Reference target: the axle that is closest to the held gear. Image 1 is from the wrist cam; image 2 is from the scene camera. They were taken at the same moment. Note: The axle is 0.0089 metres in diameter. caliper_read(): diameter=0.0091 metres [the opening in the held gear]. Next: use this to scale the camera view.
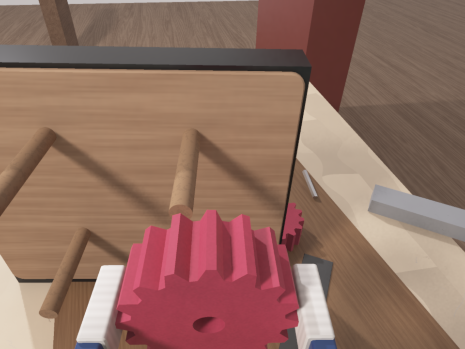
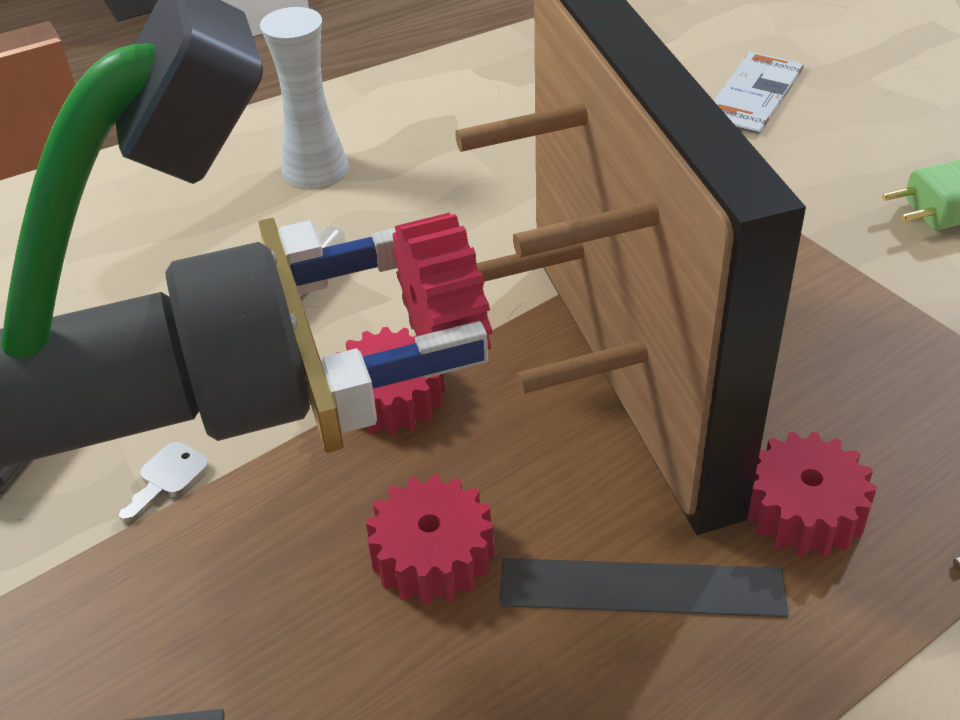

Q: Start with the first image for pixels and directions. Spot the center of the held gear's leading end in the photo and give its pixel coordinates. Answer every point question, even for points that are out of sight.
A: (209, 266)
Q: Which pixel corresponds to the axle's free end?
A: (180, 213)
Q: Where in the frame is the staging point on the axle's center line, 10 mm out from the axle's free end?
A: (177, 233)
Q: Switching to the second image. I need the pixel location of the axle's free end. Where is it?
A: (516, 245)
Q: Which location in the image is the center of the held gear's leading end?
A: (467, 283)
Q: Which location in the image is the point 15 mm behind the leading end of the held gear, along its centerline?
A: (426, 293)
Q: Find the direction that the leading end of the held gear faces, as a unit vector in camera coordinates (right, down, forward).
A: [0.94, -0.26, 0.21]
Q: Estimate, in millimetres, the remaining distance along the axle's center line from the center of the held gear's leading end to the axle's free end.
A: 22.3 mm
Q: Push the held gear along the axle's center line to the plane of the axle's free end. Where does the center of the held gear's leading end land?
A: (527, 268)
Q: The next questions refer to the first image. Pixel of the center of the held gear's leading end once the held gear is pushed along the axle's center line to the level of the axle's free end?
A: (211, 216)
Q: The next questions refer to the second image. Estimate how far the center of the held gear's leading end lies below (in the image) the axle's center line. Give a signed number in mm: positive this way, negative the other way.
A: 8.8
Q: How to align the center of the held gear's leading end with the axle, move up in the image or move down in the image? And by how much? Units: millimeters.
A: Up, 8.8 mm
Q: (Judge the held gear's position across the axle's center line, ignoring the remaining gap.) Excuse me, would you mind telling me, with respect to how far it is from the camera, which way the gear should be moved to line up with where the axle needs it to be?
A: Farther from the camera
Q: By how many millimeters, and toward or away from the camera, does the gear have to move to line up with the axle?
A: 7.6 mm away from the camera.
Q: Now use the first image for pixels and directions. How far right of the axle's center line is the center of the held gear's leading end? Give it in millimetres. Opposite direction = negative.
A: 11.6
